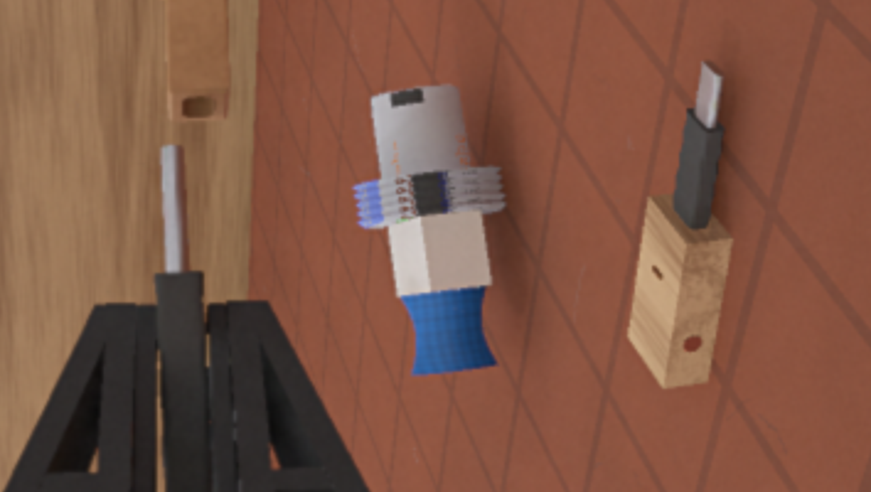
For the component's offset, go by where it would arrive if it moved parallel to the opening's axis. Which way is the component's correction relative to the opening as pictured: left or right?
Right

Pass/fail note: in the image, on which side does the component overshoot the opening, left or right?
Left

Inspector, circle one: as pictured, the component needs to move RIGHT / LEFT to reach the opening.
Right

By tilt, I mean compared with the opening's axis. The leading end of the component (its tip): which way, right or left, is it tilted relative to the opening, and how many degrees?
Left, 1.7°

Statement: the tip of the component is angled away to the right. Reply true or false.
false

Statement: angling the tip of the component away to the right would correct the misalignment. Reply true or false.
true

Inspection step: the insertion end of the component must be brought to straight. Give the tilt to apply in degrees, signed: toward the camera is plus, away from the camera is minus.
-3.3°

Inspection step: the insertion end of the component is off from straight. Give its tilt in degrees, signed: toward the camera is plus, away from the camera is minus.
3.3°
